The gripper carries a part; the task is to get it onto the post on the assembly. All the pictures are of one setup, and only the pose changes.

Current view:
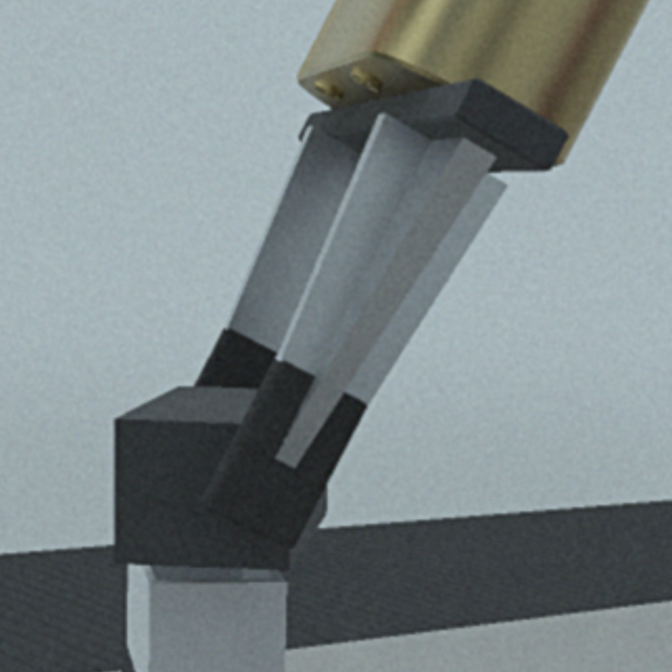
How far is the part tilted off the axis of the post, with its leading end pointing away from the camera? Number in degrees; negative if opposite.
0
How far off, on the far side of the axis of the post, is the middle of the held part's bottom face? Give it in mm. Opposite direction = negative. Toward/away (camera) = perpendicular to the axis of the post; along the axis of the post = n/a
-11
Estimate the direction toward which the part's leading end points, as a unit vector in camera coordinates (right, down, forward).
[-0.04, 0.98, 0.17]

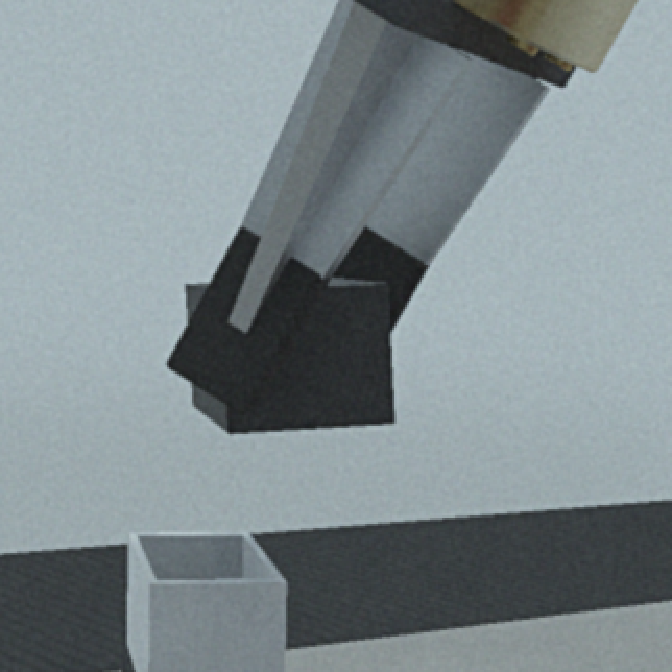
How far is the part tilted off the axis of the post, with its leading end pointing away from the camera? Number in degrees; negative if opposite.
-1
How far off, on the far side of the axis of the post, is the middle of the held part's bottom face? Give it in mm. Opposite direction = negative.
1
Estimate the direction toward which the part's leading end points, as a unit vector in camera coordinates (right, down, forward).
[0.03, 0.99, 0.17]
